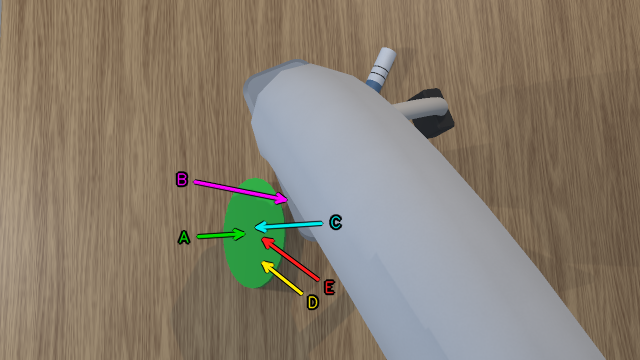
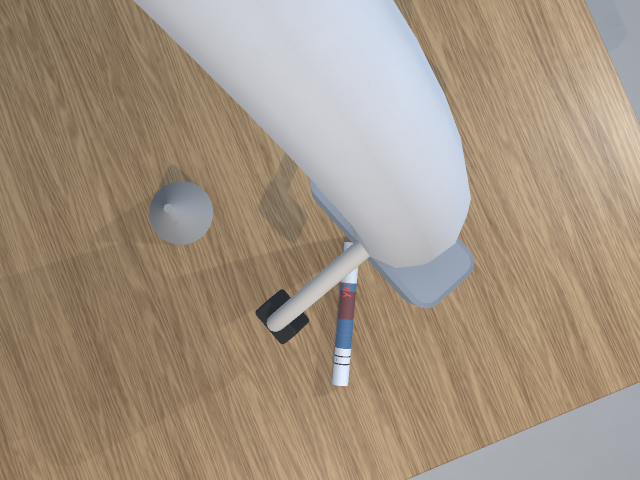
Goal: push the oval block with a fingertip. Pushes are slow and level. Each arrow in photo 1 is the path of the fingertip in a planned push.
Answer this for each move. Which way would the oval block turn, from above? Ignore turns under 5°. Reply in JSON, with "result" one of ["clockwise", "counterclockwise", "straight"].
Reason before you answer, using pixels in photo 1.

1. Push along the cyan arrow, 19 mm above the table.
Center of mass: [255, 233]
Path: [321, 223] to [257, 227]
Looking along the push, its line passes 5 mm right of the center of mass.
Pushing on the right turns it counterclockwise.
Answer: {"result": "counterclockwise"}
